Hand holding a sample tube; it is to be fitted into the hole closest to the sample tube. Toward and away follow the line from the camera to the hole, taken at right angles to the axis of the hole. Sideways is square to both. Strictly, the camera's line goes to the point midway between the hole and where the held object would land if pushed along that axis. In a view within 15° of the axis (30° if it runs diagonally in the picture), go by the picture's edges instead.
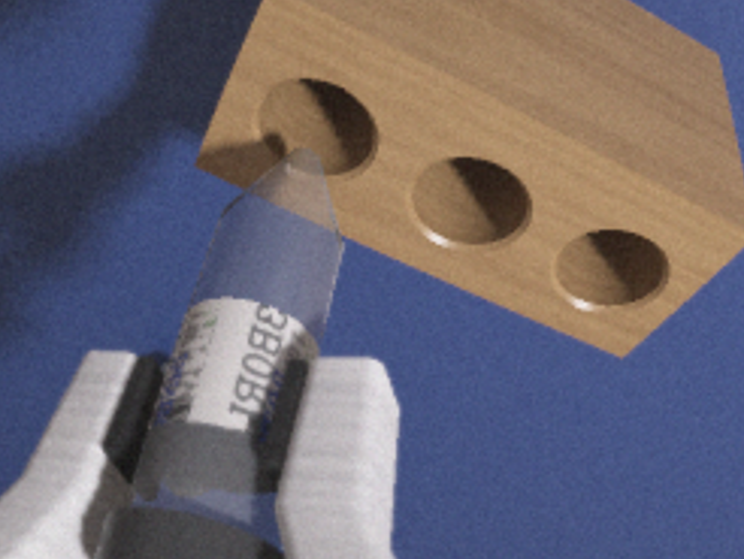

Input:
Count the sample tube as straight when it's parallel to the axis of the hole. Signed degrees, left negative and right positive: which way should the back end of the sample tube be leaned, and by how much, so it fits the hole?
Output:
-3°

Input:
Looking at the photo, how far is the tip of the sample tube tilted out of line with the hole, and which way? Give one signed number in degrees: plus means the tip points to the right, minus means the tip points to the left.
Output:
-3°

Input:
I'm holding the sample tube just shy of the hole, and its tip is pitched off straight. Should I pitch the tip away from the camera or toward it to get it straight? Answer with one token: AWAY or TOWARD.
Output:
AWAY

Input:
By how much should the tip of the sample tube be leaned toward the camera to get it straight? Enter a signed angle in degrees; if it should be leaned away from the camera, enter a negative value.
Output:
-3°

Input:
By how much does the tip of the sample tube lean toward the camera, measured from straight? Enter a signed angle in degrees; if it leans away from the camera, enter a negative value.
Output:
3°
